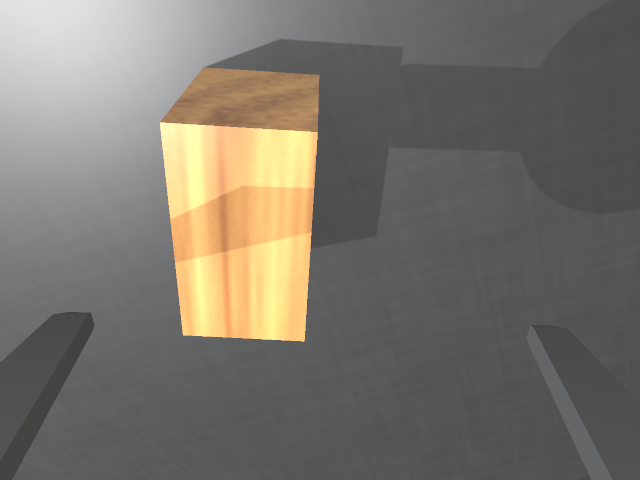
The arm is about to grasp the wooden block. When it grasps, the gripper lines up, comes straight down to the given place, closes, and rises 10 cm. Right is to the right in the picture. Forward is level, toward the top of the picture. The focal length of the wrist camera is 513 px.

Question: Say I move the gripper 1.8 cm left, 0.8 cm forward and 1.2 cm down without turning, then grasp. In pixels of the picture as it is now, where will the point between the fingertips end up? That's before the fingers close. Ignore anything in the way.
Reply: (236, 267)

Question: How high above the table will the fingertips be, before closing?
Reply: 5.6 cm

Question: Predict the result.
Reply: The fingers miss it, and close on air.

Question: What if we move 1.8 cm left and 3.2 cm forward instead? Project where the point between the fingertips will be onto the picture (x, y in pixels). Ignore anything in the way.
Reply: (217, 198)

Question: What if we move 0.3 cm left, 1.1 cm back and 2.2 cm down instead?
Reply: (304, 300)

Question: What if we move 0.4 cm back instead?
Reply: (312, 336)

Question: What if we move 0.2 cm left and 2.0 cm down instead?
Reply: (304, 273)

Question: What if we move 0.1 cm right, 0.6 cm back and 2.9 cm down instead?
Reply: (318, 270)

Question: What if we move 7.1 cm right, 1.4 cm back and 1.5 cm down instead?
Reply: (582, 327)

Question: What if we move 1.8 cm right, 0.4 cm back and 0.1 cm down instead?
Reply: (390, 335)
